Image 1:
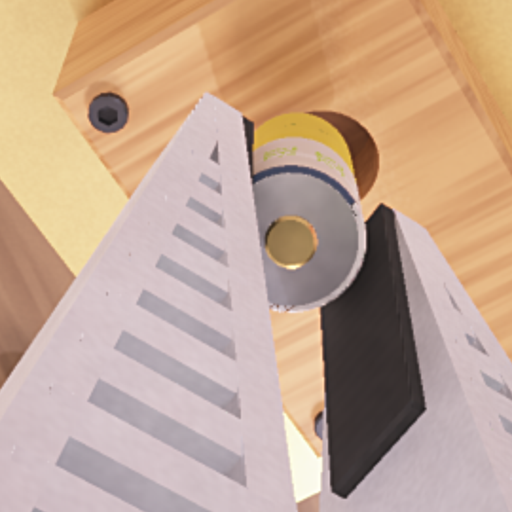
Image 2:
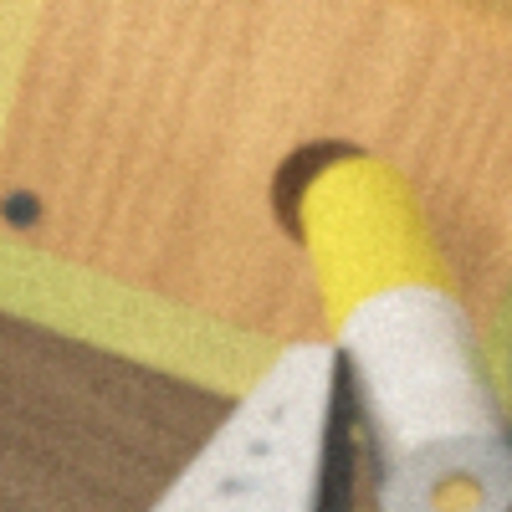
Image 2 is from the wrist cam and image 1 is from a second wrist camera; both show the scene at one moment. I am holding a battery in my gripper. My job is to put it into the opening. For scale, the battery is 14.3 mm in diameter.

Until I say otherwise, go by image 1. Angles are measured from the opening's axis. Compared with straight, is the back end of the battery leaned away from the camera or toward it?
Toward the camera
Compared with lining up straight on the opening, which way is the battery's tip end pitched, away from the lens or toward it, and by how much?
Away from the lens, 18.1°
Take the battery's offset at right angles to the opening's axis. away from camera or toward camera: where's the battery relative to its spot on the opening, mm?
toward camera, 2.4 mm
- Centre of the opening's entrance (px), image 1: (321, 163)
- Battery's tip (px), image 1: (296, 166)
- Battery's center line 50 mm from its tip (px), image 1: (290, 240)
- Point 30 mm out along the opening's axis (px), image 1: (330, 277)
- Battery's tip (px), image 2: (359, 207)
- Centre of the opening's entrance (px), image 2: (329, 196)
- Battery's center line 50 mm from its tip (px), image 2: (454, 490)
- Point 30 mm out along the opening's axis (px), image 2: (311, 284)
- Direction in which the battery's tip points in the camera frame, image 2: [-0.22, -0.59, 0.78]
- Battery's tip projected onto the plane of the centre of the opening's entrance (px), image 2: (361, 193)
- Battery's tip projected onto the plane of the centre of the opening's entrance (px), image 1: (295, 149)
